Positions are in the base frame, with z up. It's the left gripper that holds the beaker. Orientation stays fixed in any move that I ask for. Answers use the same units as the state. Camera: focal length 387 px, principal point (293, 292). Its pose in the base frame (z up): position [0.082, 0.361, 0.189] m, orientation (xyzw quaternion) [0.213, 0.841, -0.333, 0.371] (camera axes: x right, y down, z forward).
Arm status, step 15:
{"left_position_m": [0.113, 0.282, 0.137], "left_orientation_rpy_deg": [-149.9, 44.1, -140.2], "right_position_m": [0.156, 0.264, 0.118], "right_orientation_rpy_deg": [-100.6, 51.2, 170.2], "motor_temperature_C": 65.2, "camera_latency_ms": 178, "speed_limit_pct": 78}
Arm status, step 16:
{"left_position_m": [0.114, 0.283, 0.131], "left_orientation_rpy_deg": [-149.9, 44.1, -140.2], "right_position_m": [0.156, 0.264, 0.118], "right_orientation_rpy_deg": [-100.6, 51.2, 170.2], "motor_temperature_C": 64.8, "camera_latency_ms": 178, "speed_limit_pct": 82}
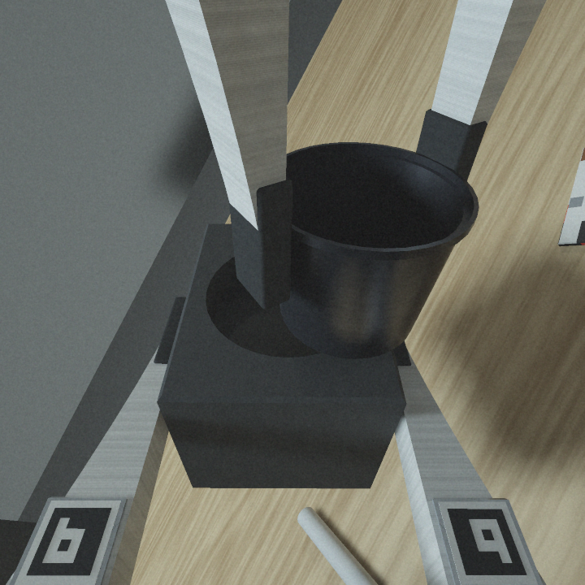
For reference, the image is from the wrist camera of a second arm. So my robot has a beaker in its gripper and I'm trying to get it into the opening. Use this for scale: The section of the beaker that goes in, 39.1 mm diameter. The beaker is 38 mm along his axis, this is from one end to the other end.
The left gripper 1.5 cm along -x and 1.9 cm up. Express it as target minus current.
[-0.015, 0.000, 0.019]
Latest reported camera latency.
178 ms
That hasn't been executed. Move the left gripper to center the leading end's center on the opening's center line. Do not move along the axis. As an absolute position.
[0.124, 0.271, 0.144]
